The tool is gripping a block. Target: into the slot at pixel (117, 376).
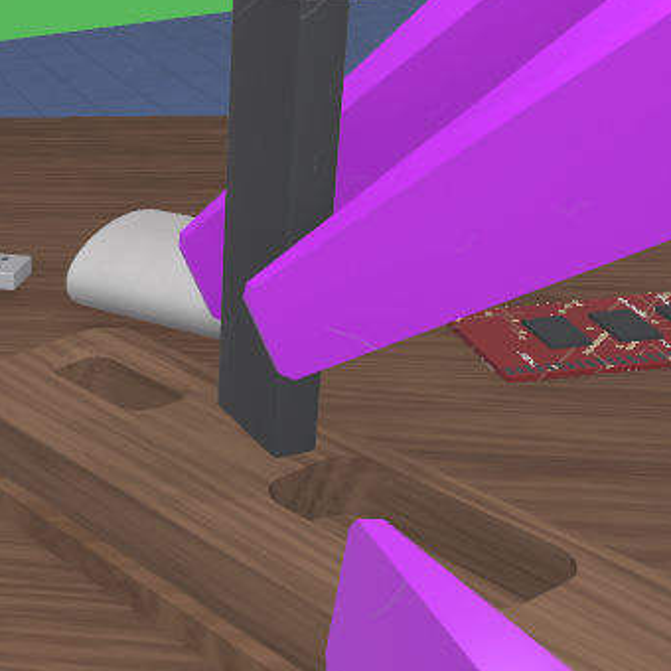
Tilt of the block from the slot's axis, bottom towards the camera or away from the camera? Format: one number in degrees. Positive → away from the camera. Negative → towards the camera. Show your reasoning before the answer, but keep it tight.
Bottom at (264, 427)
50 mm back along its center line: (282, 107)
If it were straight, that would be at (284, 107)
The difference has a component of 0.5 px away from the camera
At about 1.94 px/mm, that's 0.5 / 1.94 = 0.3 mm
Its top leans asin(0.3 / 50) = 0° that way
Final answer: 0
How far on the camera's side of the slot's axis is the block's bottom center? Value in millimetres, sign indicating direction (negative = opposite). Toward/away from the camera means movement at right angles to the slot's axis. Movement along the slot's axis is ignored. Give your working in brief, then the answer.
Bottom at (264, 427), slot at (117, 376)
Gap along the axis ≈ 6.5 mm
Pushed straight in, it lands at (262, 463)
Its miss has a component of 84.8 px towards the camera
Scale that way ≈ 2.65 px/mm
Offset = 84.8 / 2.65 = 32.0 mm
Final answer: 32.0
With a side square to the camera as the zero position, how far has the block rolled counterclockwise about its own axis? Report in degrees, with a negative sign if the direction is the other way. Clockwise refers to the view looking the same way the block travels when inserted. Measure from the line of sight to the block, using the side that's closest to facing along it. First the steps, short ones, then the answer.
Across its bottom, its midline runs from (245, 430) to (283, 423)
Square to the camera, that would run from (243, 426) to (285, 428)
So it's rolled about 27° counterclockwise
Final answer: 27
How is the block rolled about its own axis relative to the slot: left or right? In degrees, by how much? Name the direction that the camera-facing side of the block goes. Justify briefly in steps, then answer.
Across its bottom, its midline runs from (245, 430) to (283, 423)
Matched to the slot, that would run from (249, 433) to (279, 421)
So it's rolled about 18° left
Final answer: left, 18°
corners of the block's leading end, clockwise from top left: (218, 405), (255, 398), (313, 451), (274, 458)
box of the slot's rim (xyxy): [47, 345, 191, 410]
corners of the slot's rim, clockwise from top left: (47, 363), (100, 345), (191, 390), (136, 410)
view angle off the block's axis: 63°
